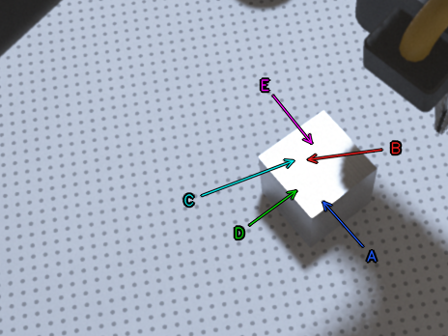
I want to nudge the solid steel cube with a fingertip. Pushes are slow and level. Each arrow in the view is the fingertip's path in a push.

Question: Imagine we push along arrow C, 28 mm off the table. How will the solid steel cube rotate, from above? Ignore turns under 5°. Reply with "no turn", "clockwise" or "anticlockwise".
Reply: clockwise

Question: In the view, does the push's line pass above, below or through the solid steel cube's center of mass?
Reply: Above it

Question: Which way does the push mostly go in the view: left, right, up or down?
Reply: right

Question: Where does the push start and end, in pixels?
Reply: From [201, 195] to [293, 160]
